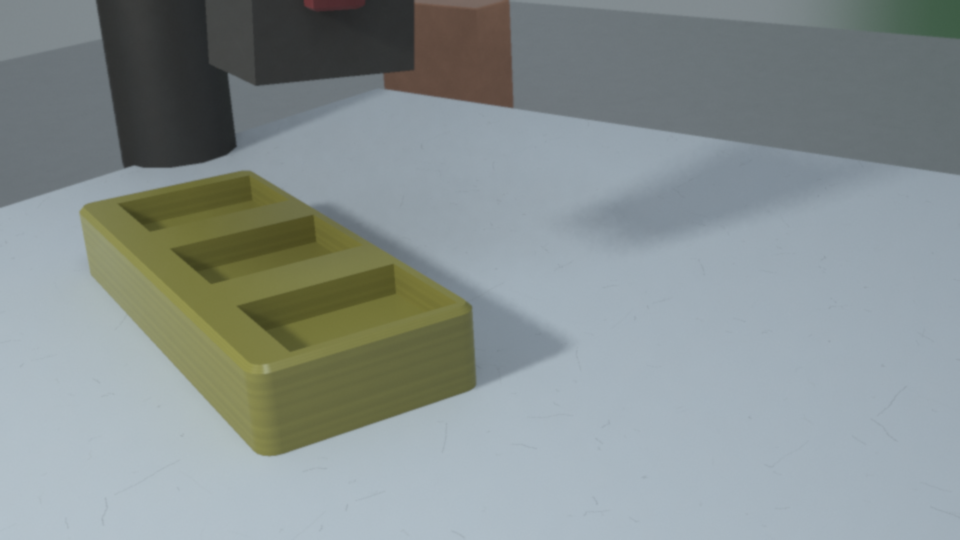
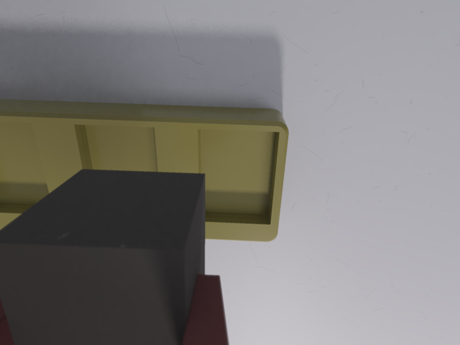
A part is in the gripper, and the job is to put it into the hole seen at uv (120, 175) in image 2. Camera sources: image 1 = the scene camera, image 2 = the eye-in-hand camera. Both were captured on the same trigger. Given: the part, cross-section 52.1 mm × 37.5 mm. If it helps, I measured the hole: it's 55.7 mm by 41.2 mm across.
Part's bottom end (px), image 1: (311, 67)
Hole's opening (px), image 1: (265, 246)
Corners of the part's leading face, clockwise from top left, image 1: (209, 63), (359, 50), (414, 70), (255, 86)
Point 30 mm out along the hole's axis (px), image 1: (255, 164)
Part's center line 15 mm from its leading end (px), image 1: (309, 18)
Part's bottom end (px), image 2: (149, 244)
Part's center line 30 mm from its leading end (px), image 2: (116, 314)
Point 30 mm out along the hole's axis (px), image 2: (97, 203)
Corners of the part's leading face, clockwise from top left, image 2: (82, 168), (205, 173), (205, 307), (102, 302)
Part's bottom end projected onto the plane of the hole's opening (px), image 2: (184, 163)
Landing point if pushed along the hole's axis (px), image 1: (332, 270)

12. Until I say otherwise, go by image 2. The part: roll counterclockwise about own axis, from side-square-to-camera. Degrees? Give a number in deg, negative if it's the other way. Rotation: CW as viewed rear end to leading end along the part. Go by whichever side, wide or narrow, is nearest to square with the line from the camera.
24

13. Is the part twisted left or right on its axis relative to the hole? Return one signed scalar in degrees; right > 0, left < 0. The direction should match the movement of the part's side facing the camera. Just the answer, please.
0

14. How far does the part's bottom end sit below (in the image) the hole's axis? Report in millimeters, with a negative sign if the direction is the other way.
-7.9

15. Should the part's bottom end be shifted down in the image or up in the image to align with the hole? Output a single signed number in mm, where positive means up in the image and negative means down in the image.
-7.9

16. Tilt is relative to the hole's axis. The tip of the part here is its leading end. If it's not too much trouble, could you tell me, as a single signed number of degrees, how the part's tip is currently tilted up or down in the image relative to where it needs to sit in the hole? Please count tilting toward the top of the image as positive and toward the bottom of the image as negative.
-4°

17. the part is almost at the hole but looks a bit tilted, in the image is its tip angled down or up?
its tip is angled down.

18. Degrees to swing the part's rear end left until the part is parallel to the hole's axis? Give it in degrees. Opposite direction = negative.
1

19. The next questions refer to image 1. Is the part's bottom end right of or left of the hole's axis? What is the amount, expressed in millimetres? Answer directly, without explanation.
Right, 21.3 mm
